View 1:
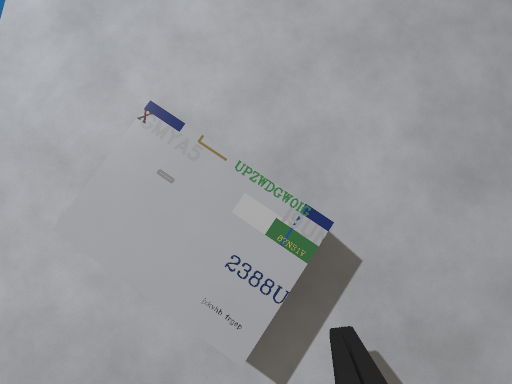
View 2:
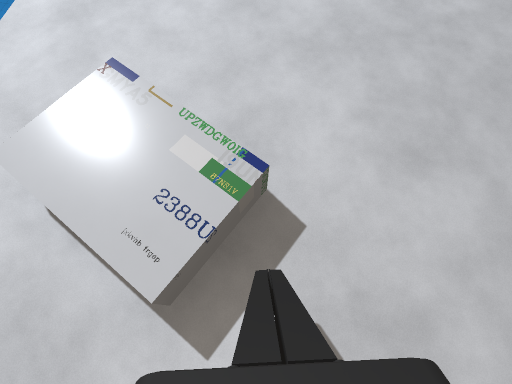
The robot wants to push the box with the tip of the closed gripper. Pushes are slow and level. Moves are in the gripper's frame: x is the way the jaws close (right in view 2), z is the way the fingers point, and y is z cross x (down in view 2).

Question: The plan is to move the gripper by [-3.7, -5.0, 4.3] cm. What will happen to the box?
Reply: It slides, and turns counterclockwise by about 10° (seen from above).

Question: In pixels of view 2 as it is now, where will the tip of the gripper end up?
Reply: [208, 175]

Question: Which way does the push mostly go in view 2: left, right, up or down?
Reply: up

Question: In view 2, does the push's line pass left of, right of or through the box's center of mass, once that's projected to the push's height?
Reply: Right of it

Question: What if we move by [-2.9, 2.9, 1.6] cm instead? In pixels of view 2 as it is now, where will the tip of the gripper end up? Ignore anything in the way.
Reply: [224, 299]

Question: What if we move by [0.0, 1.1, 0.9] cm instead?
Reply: [267, 279]

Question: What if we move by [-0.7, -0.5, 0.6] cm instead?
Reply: [256, 260]

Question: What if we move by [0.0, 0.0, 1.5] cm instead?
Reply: [266, 260]

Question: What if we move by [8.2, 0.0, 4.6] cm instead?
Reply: [372, 233]

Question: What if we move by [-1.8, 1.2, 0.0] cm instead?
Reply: [239, 291]
